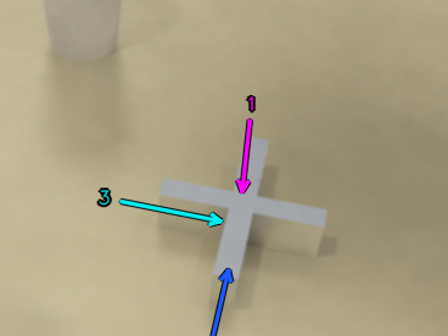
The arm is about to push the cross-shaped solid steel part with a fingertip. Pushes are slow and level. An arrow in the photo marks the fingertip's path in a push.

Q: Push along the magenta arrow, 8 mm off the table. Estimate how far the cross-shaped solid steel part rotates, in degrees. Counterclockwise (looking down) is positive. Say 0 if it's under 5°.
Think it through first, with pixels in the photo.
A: The push goes from (249, 120) to (242, 191).
In the photo, it goes mostly down.
The center of mass is at (240, 217). Projected to the push's height, it's at (239, 223).
The push's line passes through the center of mass.
Pushing down, through the center of mass, slides it with almost no turn.
Answer: 0
